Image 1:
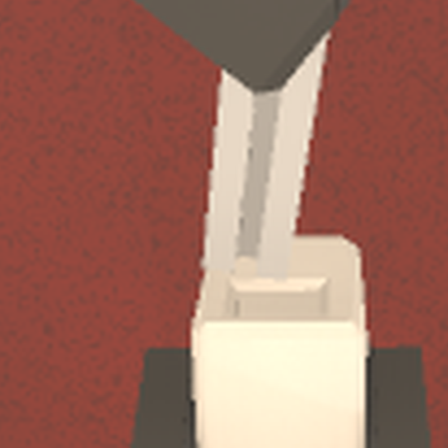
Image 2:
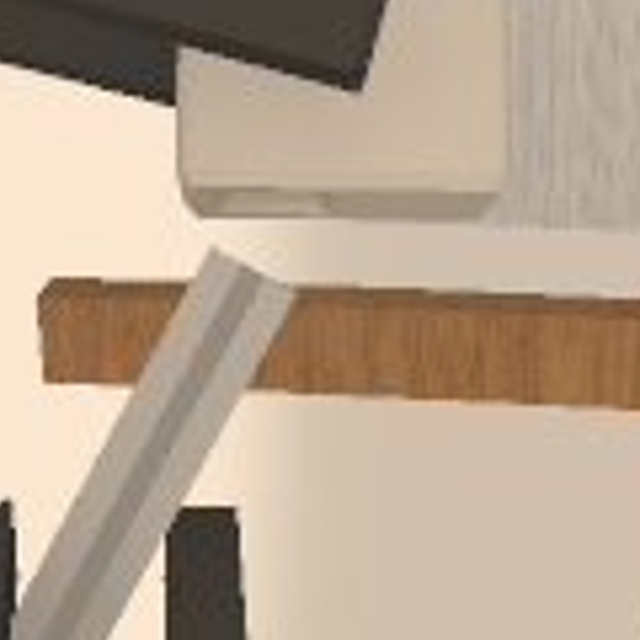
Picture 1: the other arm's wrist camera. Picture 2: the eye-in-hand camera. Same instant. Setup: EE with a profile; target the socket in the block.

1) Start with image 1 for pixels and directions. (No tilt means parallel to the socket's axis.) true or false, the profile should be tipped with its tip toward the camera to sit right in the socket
true

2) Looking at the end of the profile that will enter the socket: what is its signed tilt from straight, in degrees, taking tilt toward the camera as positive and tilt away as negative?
-28.6°
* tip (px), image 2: (252, 268)
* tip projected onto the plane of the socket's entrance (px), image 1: (251, 303)

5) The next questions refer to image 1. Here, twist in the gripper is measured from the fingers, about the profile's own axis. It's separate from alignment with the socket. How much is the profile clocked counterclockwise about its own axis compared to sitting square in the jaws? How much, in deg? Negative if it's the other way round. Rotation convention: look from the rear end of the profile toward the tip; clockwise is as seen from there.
2.8
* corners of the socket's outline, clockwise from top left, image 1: (237, 282), (318, 281), (318, 311), (232, 312)
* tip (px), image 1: (250, 244)
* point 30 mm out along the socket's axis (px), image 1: (272, 56)

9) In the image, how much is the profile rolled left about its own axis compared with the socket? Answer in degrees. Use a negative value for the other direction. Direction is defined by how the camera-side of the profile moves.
4.4
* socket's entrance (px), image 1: (276, 296)
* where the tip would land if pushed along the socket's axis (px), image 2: (253, 197)
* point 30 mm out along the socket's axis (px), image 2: (271, 482)
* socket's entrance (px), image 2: (273, 203)
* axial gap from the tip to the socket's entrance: 7.6 mm
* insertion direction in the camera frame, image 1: [0.00, 0.93, 0.37]

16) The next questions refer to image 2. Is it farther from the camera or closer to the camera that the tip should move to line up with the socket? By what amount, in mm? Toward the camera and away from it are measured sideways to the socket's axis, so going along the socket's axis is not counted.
3.0 mm farther

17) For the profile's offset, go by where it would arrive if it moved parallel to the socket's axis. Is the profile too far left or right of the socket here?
left
